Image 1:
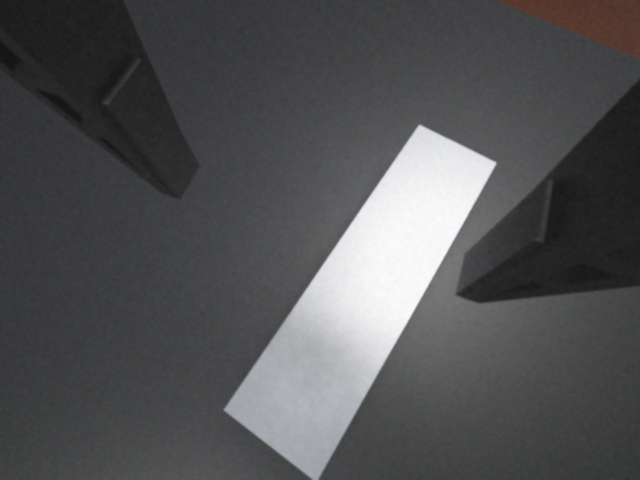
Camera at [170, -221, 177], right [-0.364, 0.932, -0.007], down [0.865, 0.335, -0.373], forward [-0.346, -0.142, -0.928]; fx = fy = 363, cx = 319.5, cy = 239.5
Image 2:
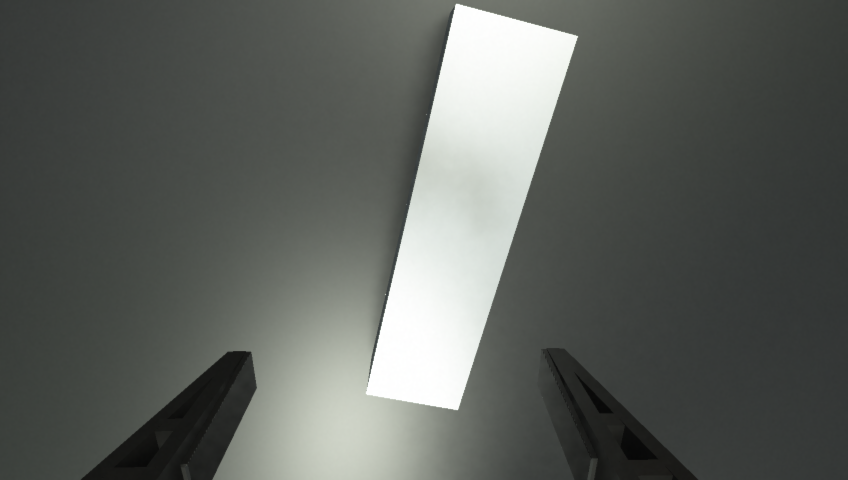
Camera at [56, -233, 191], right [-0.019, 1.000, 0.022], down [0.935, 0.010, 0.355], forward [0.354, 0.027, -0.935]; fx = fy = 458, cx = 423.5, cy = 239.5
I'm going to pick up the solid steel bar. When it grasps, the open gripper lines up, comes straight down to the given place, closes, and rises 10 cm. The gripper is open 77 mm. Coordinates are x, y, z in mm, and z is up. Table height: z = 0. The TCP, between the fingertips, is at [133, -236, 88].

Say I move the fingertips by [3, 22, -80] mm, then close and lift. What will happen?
It swings in the fingers, since they grip too far from its center of mass.

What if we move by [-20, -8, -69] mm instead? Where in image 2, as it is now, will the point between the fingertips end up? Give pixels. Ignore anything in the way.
[382, 218]

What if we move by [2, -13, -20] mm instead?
[359, 334]

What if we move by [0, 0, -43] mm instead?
[401, 294]

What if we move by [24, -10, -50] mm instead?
[375, 340]

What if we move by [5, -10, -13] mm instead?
[364, 353]

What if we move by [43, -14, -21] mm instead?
[360, 434]

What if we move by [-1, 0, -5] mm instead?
[398, 354]

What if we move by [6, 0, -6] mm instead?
[397, 373]
